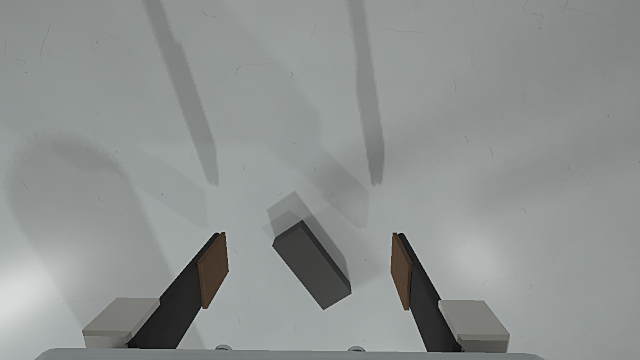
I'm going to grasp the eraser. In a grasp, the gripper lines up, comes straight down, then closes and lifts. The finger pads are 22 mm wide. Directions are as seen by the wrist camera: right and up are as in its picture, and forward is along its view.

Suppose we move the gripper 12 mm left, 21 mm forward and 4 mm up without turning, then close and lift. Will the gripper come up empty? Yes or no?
No
